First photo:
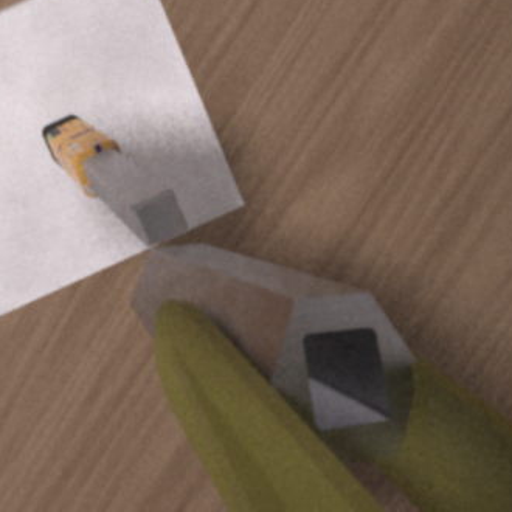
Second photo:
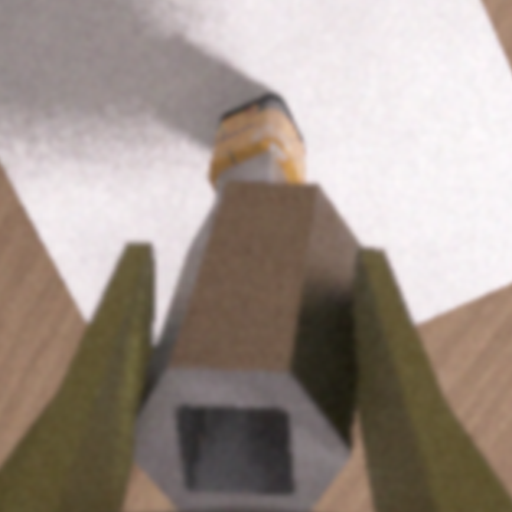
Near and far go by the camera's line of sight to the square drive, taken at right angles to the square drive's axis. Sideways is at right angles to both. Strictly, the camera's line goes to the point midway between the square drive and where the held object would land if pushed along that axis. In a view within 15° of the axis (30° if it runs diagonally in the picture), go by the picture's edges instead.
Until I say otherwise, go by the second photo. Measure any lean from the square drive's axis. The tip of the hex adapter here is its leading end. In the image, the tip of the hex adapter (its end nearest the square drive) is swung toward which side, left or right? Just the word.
right
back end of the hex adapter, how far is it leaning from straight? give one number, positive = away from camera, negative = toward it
+15°
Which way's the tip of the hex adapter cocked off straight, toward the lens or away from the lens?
Toward
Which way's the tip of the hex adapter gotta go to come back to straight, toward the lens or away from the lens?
Away
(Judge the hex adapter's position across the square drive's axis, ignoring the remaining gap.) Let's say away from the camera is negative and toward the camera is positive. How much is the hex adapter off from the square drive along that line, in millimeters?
+10.3 mm
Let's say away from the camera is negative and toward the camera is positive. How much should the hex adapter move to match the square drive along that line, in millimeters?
-10.3 mm
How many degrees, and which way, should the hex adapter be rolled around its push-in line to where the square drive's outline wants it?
23° counterclockwise.
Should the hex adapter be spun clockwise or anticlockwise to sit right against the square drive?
anticlockwise
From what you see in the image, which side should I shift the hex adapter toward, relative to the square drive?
The left
